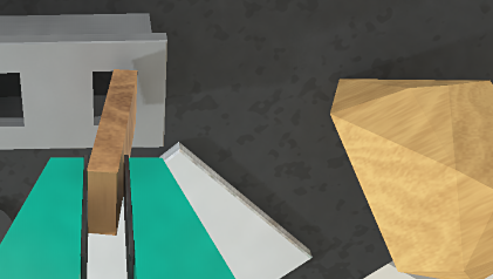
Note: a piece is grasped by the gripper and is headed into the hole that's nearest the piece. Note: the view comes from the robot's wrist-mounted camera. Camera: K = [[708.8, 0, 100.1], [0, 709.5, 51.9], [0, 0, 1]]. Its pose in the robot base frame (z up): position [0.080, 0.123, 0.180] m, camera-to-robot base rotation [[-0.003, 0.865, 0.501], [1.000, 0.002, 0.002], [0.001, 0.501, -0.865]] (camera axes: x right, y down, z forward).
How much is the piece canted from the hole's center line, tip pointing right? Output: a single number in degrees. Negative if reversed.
7
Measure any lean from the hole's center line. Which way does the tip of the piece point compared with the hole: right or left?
Right
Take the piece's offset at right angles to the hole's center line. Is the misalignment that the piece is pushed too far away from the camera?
No
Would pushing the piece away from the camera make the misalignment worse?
No
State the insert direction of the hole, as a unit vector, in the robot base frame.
[0.00, 0.00, -1.00]
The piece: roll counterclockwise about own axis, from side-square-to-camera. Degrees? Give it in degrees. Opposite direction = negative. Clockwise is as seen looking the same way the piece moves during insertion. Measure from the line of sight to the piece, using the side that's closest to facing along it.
10
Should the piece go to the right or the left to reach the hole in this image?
The left
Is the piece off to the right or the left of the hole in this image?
The right
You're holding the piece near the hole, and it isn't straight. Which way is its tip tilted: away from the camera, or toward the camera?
away
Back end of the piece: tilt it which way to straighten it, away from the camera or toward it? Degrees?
Away from the camera, 8°
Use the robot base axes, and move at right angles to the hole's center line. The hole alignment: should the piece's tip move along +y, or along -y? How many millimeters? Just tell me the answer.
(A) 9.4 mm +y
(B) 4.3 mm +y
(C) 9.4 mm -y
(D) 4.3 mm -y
D
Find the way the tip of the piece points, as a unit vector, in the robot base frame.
[0.12, 0.13, -0.98]
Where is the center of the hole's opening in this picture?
(108, 98)
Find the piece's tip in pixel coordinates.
(125, 95)
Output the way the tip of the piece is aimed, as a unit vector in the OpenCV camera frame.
[0.13, -0.39, 0.91]
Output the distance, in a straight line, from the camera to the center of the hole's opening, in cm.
19.3 cm
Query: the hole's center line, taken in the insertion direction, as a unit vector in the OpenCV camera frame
[0.00, -0.50, 0.87]
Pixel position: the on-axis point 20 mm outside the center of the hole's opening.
(109, 143)
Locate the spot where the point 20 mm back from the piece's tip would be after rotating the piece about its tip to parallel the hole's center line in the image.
(127, 141)
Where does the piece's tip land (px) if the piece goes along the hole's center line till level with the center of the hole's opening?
(124, 88)
